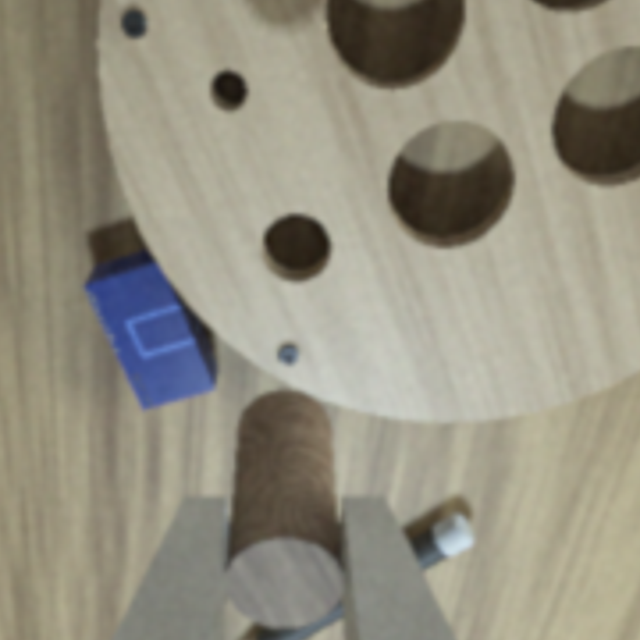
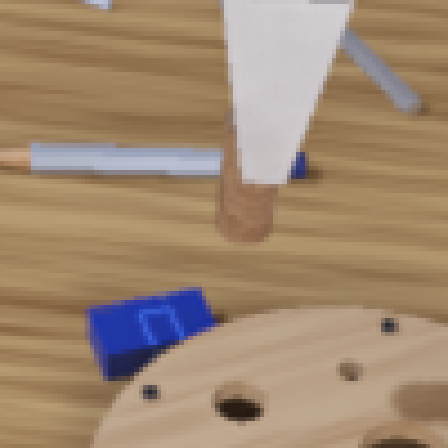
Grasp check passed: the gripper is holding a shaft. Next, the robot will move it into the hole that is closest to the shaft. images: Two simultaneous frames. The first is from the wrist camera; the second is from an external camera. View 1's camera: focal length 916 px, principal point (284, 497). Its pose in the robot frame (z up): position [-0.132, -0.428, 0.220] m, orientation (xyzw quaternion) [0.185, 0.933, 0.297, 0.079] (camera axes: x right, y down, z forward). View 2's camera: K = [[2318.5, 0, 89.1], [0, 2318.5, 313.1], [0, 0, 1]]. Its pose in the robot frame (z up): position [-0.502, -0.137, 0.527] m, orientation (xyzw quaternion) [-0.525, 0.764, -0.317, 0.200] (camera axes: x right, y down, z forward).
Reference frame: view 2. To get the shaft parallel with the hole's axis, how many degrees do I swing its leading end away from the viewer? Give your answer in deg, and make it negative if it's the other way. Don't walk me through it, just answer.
-2

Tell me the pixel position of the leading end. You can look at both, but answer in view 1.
(284, 431)

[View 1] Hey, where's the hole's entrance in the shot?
(296, 248)

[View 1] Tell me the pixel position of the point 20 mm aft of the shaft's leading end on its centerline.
(284, 501)

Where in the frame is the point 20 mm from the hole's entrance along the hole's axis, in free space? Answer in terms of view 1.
(293, 283)

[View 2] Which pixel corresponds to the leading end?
(244, 224)

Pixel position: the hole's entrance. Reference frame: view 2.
(240, 401)

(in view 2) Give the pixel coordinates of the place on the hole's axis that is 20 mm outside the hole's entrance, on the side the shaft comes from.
(245, 355)

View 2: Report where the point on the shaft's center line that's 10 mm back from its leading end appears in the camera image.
(246, 198)

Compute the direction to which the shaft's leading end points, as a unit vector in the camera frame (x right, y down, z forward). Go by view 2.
[-0.02, 0.67, 0.75]

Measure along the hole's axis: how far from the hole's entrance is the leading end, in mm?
72.6 mm

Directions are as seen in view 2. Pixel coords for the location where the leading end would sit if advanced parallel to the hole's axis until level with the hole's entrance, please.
(225, 401)

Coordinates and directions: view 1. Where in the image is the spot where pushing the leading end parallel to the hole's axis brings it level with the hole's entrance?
(296, 266)
